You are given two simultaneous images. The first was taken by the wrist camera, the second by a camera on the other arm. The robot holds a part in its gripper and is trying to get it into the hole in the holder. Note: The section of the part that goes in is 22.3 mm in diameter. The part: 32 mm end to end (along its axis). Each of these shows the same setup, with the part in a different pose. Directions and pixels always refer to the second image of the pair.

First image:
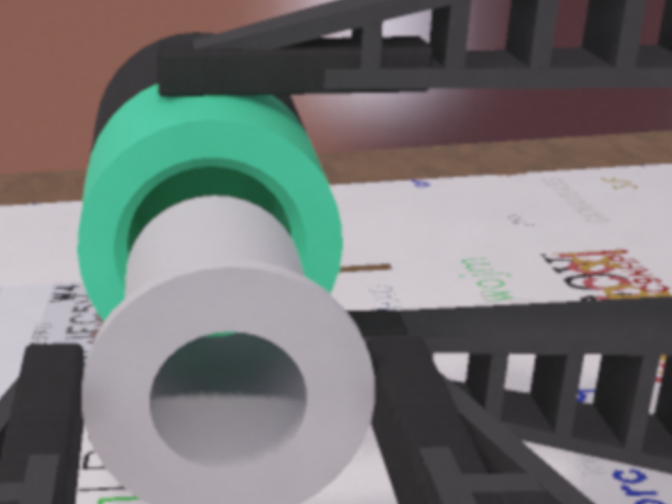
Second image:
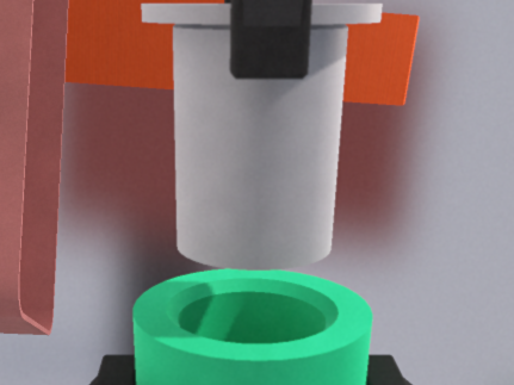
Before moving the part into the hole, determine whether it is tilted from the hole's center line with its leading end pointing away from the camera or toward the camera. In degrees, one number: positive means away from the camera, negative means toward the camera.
0
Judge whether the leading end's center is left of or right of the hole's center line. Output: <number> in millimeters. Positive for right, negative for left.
0

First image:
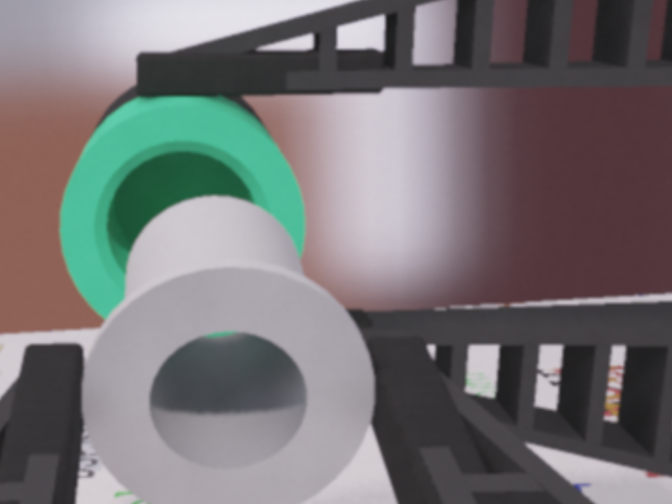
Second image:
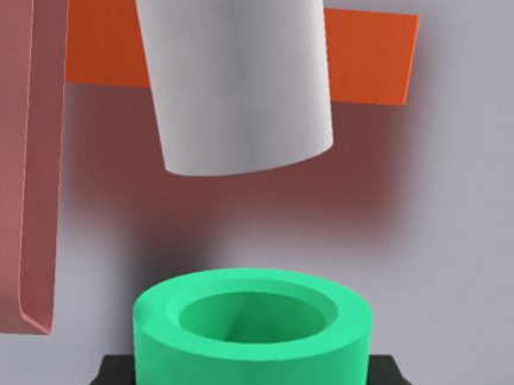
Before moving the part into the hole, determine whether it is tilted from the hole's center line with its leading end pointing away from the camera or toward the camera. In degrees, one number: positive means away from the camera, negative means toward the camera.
1
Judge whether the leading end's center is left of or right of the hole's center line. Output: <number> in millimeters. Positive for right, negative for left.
-1

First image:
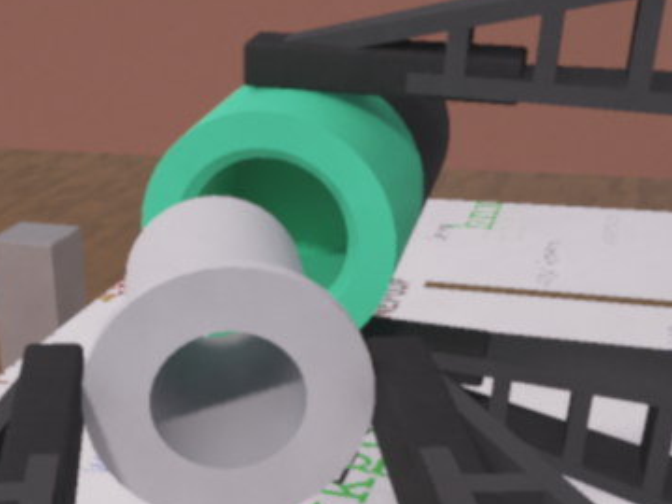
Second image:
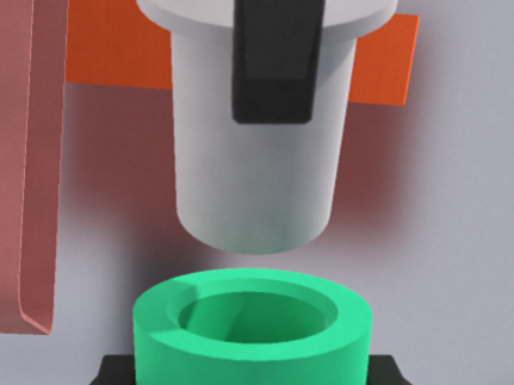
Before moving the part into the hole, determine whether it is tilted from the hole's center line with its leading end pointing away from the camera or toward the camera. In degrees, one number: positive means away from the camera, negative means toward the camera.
20
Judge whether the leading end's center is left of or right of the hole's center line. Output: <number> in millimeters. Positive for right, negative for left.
0

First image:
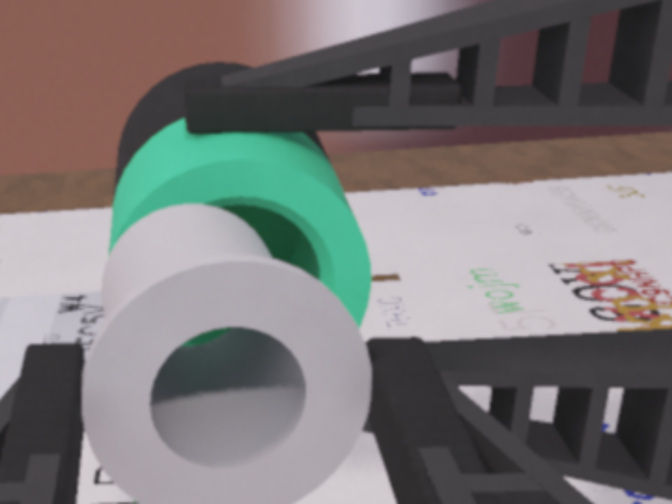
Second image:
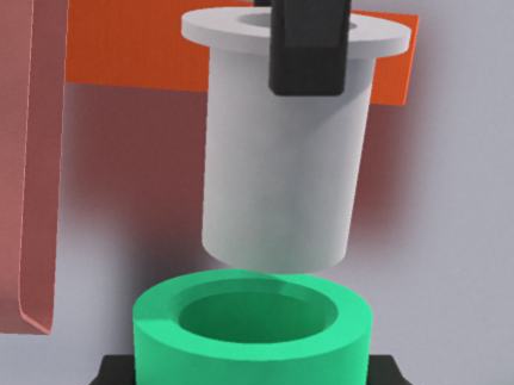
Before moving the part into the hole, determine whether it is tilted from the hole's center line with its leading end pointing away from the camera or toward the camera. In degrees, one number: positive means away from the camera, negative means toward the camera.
6
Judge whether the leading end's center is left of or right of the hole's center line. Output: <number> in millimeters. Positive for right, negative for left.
3
